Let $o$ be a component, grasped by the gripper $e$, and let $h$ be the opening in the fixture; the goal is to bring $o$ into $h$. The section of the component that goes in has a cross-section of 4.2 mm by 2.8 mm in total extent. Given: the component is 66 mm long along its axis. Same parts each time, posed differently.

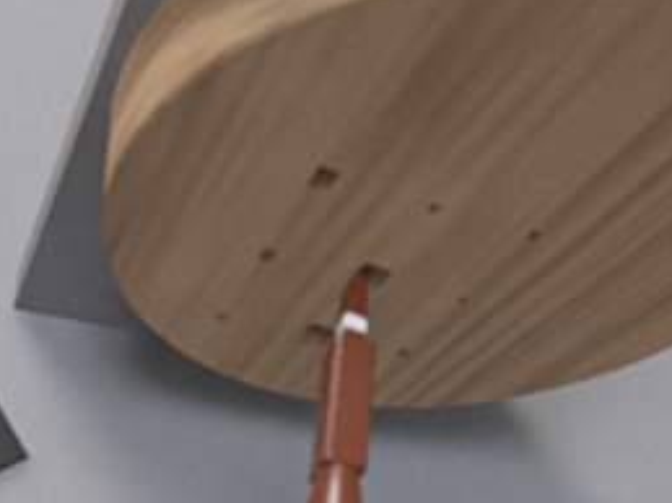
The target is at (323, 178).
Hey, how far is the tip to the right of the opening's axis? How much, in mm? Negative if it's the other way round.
4
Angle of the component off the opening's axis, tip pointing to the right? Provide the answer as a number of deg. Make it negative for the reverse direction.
7
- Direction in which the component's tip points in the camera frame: [0.10, -0.82, 0.57]

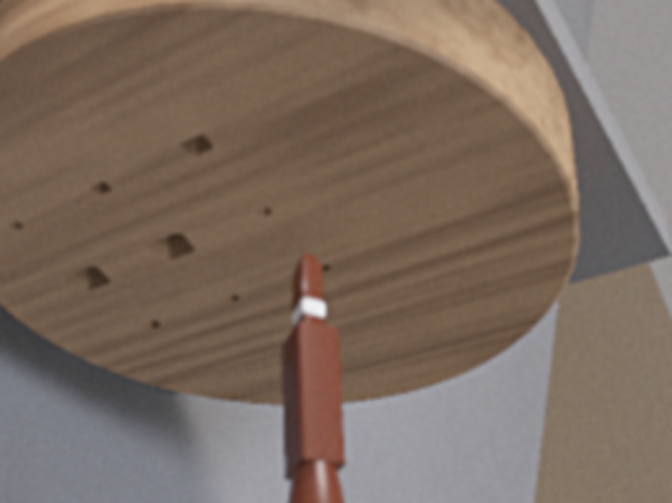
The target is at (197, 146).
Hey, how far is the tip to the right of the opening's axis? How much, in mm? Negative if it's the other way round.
17
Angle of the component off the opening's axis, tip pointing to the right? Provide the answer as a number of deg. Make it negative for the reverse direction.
-6
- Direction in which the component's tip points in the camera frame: [-0.03, -0.88, 0.48]

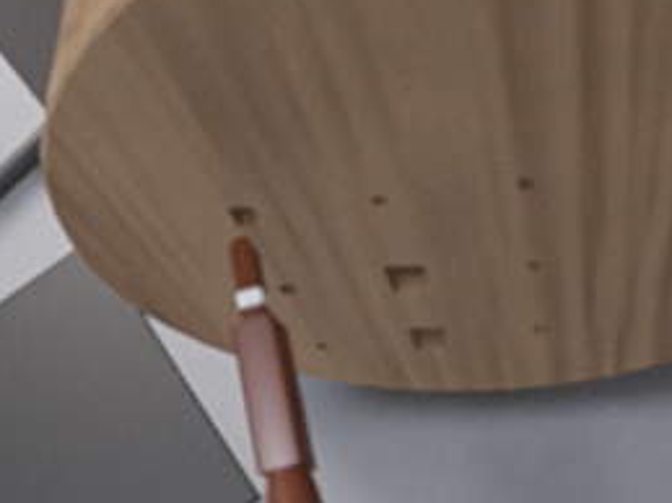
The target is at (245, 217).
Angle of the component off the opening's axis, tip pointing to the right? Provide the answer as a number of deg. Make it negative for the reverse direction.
-14
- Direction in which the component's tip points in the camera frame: [-0.20, -0.92, 0.34]
